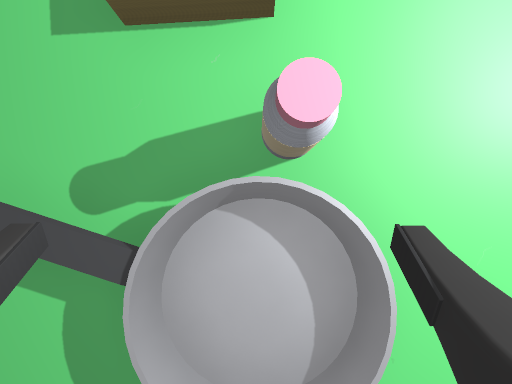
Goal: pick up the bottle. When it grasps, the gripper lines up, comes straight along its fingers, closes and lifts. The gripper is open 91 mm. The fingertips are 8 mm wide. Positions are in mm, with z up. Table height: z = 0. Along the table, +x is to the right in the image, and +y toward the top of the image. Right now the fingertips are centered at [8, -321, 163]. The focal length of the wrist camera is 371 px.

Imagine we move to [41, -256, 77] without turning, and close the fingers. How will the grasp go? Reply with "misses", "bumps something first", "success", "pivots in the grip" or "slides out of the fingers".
success

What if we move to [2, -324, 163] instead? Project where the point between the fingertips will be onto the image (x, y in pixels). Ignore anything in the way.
[195, 246]

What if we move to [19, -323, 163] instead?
[259, 241]
